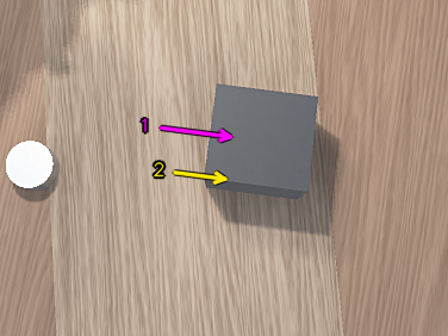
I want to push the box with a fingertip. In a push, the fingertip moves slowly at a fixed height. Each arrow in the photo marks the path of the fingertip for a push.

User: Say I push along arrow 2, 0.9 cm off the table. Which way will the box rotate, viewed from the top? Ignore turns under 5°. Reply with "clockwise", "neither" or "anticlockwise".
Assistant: anticlockwise
